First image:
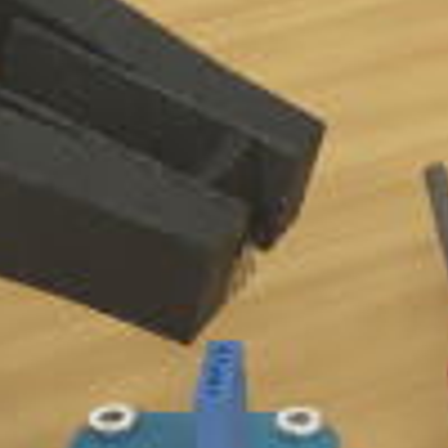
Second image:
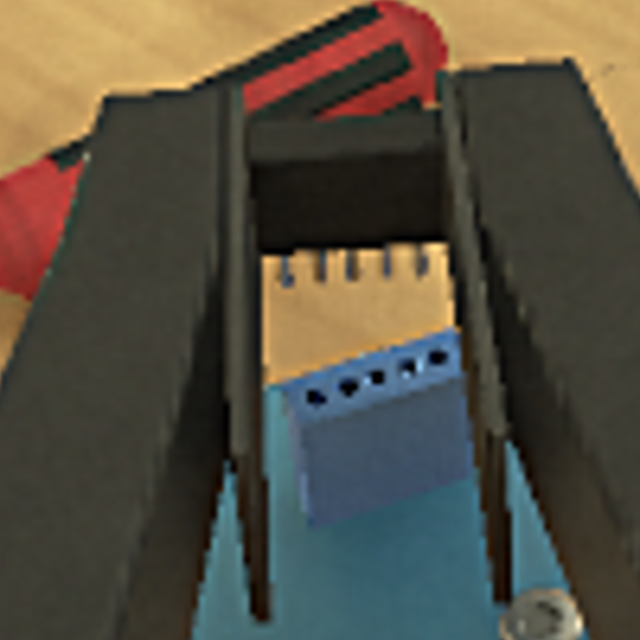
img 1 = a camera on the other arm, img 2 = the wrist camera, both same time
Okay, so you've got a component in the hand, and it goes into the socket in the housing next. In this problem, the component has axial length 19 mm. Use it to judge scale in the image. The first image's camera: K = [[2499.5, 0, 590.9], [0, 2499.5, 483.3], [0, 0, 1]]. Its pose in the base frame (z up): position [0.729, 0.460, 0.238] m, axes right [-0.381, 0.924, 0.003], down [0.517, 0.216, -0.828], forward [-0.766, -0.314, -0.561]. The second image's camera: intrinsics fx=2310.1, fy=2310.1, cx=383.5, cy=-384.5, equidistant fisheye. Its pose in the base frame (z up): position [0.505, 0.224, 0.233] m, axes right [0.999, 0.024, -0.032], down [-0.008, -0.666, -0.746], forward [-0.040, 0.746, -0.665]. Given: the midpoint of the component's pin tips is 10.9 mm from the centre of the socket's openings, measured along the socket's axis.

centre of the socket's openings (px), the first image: (218, 370)
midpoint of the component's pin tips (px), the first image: (235, 294)
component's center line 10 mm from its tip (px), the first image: (229, 223)
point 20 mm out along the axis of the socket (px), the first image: (204, 230)
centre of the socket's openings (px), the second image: (377, 376)
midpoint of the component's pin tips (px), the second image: (353, 277)
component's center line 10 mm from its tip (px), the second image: (348, 204)
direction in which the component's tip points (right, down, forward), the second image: [0.02, 0.75, 0.66]
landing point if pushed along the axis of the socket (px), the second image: (359, 348)
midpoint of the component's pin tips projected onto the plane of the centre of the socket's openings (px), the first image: (242, 368)

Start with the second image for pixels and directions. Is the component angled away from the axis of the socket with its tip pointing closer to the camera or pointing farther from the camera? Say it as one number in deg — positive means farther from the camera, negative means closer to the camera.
-0.1

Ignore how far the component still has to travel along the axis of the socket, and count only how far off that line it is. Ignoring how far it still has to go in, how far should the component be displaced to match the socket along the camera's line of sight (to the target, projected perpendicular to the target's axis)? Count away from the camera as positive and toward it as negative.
-3 mm

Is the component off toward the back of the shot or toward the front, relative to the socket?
Toward the back

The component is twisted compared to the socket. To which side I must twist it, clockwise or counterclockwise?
Counterclockwise

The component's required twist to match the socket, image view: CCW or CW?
CCW
